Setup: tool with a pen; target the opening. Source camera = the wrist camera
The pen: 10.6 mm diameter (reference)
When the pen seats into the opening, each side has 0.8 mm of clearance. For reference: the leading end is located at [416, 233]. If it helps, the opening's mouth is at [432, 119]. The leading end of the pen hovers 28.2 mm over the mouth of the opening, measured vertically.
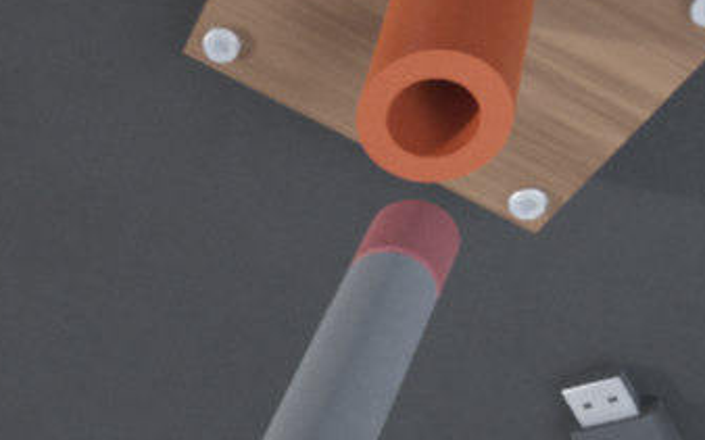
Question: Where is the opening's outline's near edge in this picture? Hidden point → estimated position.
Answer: [442, 78]

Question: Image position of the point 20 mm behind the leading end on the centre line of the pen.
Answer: [368, 335]

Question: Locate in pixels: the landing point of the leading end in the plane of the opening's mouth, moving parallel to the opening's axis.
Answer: [448, 99]

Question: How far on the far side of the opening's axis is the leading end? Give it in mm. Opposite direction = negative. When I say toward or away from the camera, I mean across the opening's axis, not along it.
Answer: -3.1

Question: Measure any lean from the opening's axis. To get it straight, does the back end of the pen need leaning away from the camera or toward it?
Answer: Away from the camera

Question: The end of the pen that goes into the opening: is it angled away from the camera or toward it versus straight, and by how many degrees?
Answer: Away from the camera, 3°

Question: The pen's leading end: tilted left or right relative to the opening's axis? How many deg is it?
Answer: 7° right

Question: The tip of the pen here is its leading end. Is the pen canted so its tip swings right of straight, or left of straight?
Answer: Right
